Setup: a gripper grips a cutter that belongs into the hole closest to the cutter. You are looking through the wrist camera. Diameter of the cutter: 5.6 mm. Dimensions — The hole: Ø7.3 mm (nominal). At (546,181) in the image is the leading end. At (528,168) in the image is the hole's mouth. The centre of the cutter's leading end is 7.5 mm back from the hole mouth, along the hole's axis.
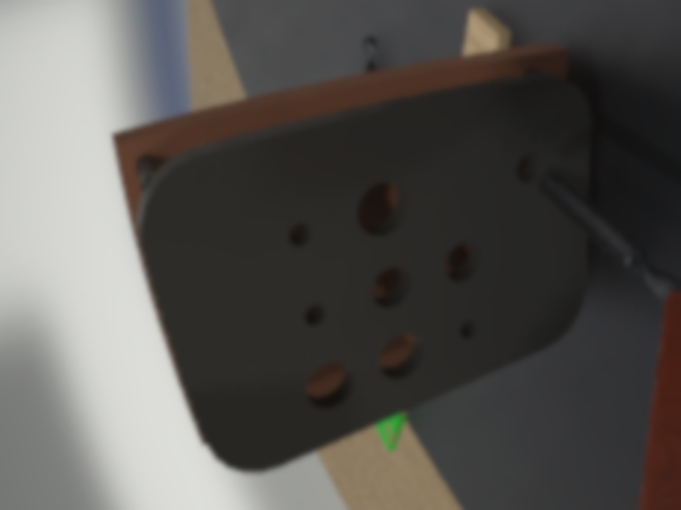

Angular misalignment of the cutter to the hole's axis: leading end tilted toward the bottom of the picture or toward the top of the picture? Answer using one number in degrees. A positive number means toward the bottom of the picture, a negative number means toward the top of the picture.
-9
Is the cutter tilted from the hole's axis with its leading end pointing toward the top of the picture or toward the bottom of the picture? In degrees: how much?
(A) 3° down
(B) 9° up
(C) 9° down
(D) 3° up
B
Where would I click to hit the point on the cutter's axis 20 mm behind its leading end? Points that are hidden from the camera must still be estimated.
(595,224)
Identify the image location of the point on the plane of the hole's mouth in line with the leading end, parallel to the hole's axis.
(528,171)
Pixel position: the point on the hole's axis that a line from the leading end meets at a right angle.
(546,178)
